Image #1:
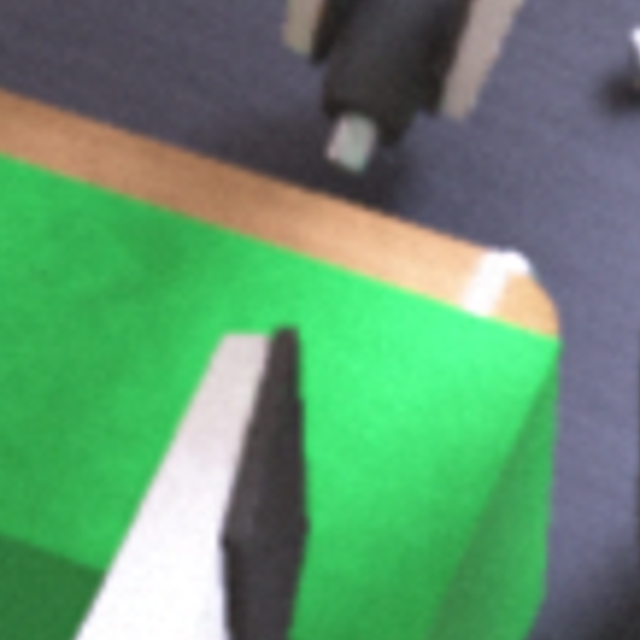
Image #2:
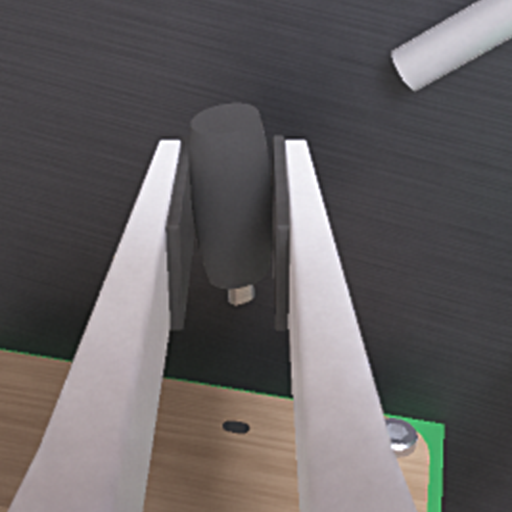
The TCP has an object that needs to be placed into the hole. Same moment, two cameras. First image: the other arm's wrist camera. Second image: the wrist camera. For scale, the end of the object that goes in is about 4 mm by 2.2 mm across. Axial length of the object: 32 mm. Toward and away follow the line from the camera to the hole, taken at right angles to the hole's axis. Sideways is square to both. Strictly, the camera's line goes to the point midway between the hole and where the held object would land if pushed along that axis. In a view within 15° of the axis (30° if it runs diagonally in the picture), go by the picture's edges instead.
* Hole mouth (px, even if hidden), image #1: (248, 322)
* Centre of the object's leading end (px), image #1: (342, 167)
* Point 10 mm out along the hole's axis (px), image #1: (292, 243)
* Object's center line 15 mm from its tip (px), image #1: (392, 43)
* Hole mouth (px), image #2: (236, 427)
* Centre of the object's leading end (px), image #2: (241, 298)
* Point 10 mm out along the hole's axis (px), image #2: (237, 376)
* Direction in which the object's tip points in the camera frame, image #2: [0.06, 0.82, 0.57]
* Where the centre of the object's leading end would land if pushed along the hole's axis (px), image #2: (237, 414)
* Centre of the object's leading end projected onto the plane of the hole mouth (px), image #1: (246, 338)
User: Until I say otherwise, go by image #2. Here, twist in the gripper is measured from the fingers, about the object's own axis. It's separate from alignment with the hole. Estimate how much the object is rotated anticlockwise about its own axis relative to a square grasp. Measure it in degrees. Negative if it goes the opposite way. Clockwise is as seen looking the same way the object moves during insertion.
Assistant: 23
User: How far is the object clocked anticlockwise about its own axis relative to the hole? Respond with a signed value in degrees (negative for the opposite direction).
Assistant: 35
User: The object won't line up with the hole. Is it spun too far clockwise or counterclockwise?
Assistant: It's spun 35° too far counterclockwise.
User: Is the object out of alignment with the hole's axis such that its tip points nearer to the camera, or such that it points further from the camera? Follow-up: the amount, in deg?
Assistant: Further, 10°
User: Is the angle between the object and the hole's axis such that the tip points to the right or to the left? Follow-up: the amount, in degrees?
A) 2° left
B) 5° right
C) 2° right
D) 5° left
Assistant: B
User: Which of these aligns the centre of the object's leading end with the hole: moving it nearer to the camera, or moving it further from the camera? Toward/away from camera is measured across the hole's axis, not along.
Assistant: Nearer
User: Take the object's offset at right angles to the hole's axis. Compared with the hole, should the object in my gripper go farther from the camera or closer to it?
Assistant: It should go closer to the camera.
